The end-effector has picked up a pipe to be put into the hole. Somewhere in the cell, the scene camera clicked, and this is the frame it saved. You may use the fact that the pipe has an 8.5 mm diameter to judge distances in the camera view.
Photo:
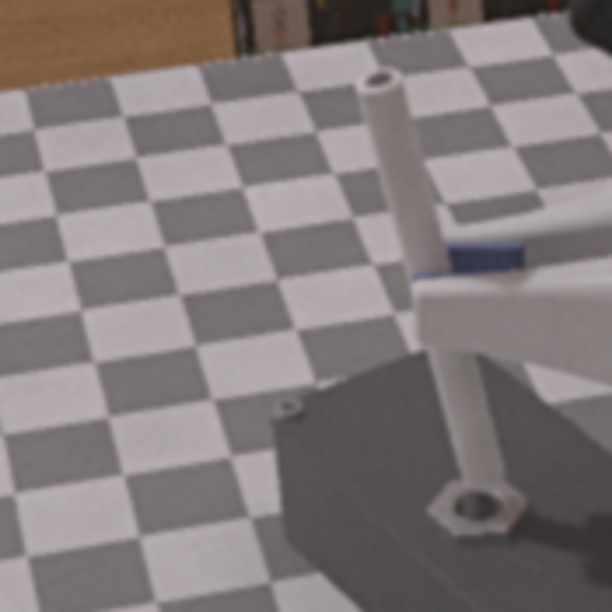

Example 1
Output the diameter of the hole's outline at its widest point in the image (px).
50 px
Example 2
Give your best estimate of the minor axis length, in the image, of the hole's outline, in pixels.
29 px
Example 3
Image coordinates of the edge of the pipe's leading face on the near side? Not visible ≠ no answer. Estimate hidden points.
(484, 489)
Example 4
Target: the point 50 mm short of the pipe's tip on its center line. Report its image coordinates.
(427, 264)
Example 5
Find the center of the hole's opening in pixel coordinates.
(478, 504)
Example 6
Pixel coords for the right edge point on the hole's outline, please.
(503, 503)
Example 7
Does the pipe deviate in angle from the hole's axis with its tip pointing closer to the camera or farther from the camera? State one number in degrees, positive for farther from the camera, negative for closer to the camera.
1
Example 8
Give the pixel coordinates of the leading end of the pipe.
(484, 476)
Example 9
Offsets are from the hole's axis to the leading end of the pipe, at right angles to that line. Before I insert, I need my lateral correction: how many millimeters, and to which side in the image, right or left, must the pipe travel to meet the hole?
1.4 mm, left
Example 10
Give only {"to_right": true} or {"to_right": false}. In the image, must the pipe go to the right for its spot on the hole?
{"to_right": false}
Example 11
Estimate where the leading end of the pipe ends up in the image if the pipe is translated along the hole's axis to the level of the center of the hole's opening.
(485, 504)
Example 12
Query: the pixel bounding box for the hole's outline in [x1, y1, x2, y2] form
[453, 489, 503, 519]
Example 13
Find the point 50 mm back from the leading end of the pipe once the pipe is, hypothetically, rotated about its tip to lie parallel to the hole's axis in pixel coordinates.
(473, 257)
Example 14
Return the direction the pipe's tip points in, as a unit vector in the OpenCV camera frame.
[0.19, 0.72, 0.67]
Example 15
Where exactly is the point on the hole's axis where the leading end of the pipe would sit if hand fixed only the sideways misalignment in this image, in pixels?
(477, 476)
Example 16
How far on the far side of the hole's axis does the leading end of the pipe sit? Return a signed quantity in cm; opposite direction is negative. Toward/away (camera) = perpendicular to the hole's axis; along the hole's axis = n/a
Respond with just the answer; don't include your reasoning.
-0.03
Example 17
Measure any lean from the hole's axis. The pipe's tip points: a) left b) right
b
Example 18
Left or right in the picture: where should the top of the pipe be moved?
Right
